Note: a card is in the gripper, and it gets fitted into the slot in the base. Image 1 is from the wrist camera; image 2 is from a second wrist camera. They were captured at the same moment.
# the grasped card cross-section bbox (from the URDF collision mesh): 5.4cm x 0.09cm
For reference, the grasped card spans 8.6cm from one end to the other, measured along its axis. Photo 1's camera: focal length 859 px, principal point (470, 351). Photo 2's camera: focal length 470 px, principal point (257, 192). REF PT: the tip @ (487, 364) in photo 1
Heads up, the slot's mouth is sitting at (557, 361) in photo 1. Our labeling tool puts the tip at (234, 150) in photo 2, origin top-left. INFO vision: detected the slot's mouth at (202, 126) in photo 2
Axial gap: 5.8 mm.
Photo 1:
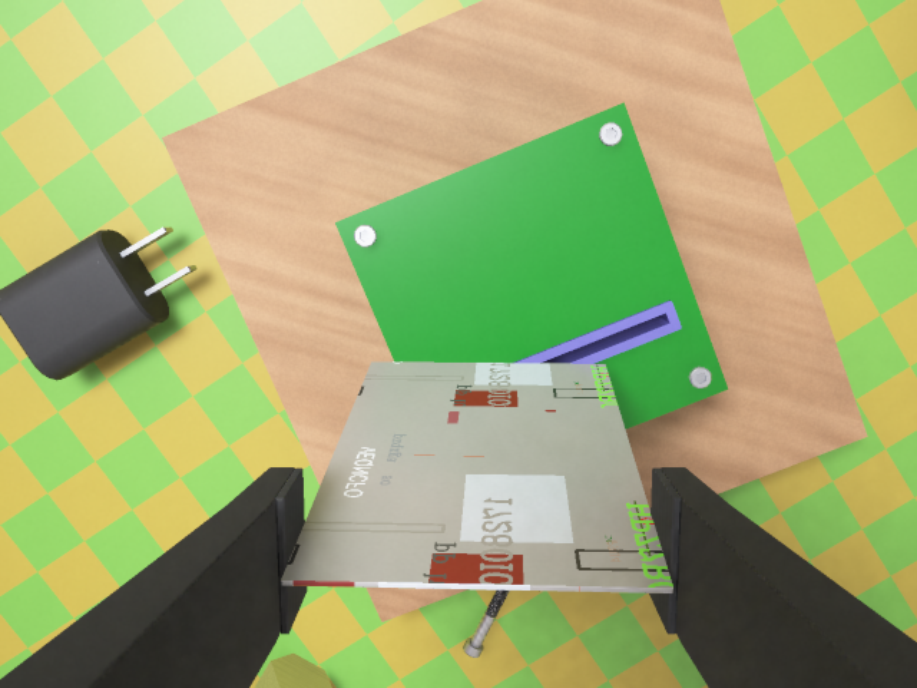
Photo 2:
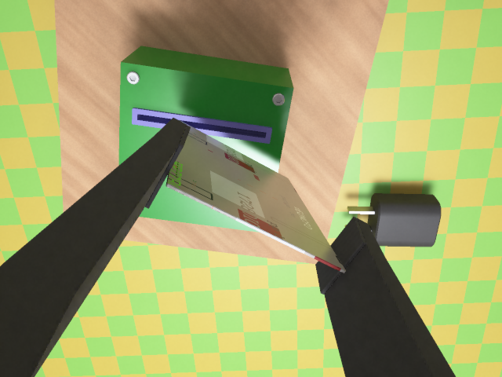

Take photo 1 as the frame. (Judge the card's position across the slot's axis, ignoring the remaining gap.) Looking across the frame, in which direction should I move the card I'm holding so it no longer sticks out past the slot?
To the right.
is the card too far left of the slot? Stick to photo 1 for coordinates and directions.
yes
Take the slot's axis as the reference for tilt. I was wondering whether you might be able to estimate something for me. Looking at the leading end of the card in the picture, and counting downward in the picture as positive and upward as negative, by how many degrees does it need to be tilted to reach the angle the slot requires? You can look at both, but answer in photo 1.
+10°
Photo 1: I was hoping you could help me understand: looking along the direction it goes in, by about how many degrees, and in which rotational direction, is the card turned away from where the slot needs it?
22° clockwise
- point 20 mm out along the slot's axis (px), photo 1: (567, 378)
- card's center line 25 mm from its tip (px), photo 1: (485, 408)
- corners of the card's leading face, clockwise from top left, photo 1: (377, 361), (599, 363), (599, 367), (377, 365)
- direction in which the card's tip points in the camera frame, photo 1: [0.04, -0.34, 0.94]
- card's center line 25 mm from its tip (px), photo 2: (240, 166)
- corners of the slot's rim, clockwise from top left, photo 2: (137, 114), (266, 132), (265, 138), (137, 119)
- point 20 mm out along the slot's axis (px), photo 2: (196, 142)
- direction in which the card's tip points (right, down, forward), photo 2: [-0.13, -0.33, 0.94]
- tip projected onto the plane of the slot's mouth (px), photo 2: (235, 145)
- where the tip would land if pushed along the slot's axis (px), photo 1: (487, 359)
